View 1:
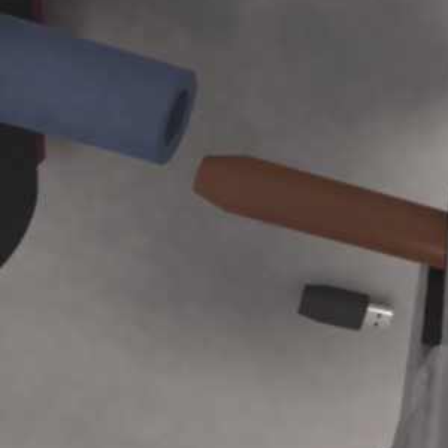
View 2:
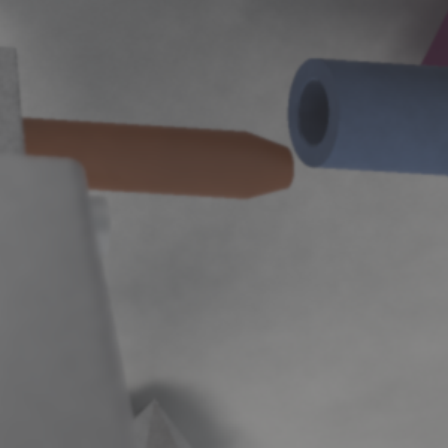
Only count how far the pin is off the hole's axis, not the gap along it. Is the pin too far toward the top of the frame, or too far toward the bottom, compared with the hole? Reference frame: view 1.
Too far toward the bottom
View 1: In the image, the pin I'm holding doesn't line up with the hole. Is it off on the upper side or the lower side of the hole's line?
lower
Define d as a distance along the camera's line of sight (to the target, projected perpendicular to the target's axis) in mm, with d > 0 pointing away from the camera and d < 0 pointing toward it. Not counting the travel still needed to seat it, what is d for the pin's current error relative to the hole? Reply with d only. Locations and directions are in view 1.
-8.5
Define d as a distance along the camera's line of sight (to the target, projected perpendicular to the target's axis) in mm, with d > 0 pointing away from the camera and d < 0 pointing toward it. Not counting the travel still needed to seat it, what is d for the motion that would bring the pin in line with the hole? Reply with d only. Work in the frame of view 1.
8.5
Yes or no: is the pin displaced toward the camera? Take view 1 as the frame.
Yes
